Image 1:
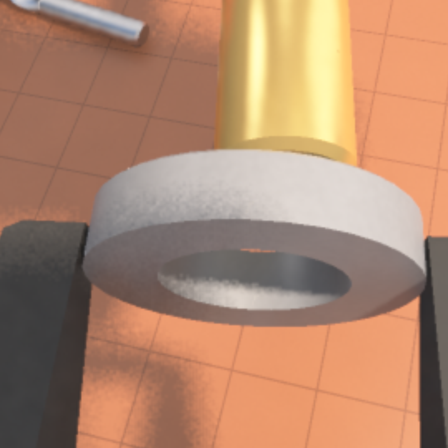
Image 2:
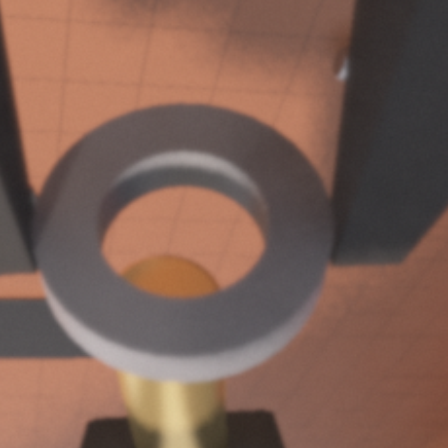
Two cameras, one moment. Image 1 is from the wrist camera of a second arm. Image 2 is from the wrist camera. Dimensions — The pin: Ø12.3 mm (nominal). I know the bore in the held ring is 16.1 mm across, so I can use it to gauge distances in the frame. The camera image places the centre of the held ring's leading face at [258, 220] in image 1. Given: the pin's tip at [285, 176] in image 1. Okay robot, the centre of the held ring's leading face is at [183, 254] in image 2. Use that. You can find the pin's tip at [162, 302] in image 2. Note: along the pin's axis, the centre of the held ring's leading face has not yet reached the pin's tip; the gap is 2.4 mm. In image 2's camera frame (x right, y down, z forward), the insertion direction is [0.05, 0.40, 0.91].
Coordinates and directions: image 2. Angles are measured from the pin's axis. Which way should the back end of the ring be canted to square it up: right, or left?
It should be canted left.
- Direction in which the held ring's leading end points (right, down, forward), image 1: [0.04, -0.83, 0.55]
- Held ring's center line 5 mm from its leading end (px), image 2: [182, 225]
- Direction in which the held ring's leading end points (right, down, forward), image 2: [0.02, 0.38, 0.93]
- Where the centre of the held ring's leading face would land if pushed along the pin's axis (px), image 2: [184, 268]

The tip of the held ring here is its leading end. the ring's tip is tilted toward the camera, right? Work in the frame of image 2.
no

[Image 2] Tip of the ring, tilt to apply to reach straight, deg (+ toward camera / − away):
2°
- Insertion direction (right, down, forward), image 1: [0.00, -0.85, 0.53]
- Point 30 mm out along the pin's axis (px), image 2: [131, 76]
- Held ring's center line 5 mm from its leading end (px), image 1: [254, 277]
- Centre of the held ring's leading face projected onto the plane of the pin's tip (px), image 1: [258, 193]

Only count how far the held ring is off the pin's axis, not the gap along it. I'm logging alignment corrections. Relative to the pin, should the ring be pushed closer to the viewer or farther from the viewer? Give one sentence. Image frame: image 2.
It should be pushed closer to the viewer.

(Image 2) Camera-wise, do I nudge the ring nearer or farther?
nearer

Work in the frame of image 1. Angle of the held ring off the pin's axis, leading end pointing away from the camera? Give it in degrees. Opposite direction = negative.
1

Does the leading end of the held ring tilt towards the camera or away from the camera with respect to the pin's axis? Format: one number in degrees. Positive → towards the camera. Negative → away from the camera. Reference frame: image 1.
-1
